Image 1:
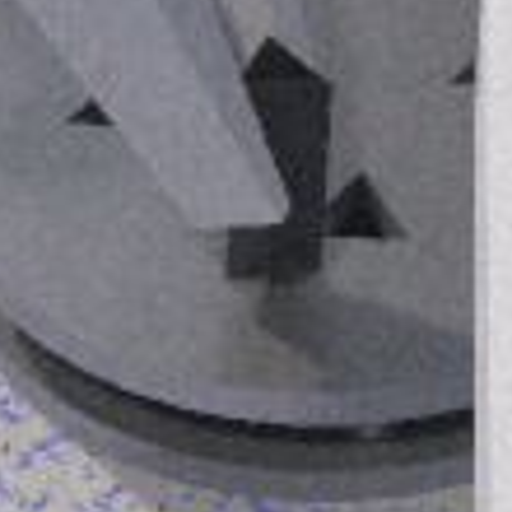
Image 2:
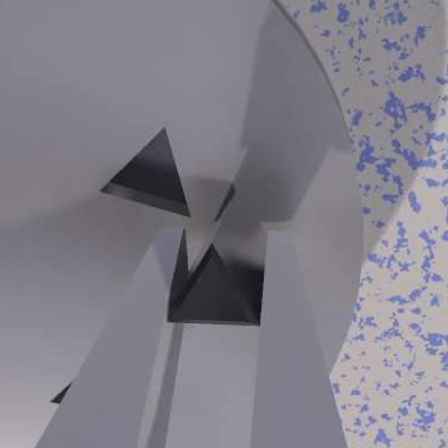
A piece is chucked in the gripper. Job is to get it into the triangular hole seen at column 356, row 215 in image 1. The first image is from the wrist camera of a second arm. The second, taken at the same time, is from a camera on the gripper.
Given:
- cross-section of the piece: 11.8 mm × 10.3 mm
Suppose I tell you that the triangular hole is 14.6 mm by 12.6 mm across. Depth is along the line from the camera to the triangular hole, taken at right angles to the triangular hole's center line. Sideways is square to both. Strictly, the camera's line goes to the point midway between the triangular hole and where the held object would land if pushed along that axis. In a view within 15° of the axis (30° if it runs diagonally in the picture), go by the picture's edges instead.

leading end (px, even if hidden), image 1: (268, 262)
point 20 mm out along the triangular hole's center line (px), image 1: (356, 97)
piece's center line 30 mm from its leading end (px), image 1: (276, 76)
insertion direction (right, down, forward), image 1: [-0.02, 0.78, 0.63]
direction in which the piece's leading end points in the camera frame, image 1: [-0.07, 0.78, 0.62]
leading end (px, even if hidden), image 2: (239, 228)
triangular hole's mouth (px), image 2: (151, 179)
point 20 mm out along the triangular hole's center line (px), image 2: (125, 218)
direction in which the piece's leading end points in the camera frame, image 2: [0.03, -0.29, 0.96]
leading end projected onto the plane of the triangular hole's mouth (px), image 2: (240, 224)
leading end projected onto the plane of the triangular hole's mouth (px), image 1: (269, 274)
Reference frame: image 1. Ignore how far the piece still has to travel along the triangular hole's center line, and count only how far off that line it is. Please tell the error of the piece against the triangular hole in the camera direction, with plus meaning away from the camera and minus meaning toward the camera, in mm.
-10.3 mm
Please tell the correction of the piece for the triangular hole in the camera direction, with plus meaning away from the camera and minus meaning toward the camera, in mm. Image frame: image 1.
+10.3 mm
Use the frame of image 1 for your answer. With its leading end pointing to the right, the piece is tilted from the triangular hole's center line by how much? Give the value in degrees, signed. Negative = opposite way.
-3
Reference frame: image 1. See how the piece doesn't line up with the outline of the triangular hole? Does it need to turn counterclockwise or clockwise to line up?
clockwise
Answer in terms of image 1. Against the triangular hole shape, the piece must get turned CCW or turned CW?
CW
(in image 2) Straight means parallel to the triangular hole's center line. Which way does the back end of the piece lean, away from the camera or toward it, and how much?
Toward the camera, 2 degrees.
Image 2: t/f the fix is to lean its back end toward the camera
false
